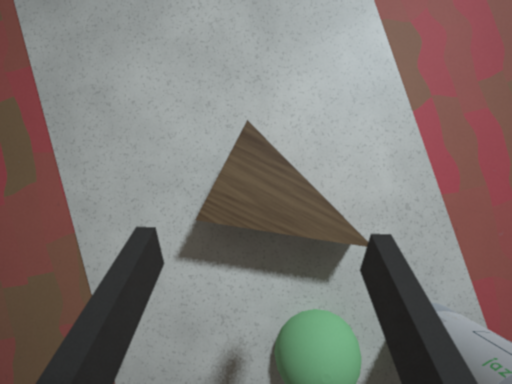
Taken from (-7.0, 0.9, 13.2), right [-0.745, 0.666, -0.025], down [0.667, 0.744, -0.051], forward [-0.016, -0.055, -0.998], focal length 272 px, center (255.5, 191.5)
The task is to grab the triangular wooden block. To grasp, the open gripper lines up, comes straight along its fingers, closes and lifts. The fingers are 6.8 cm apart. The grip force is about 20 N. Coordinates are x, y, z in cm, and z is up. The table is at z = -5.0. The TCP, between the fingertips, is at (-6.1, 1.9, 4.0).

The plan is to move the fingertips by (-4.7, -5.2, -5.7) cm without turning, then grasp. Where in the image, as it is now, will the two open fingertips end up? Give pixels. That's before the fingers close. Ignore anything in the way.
(202, 104) and (324, 106)

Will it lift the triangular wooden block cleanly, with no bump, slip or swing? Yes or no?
No

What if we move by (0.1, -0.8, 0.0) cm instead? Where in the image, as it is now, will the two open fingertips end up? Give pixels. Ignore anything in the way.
(144, 228) and (345, 234)

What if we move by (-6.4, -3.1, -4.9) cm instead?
(248, 106) and (378, 108)

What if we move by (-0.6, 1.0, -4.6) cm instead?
(216, 237) and (351, 241)

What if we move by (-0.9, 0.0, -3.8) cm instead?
(205, 219) and (348, 223)

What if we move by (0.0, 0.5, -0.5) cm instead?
(176, 252) and (369, 259)

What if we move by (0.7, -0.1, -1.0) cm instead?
(155, 248) and (337, 254)

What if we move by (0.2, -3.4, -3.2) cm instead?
(137, 180) and (283, 184)
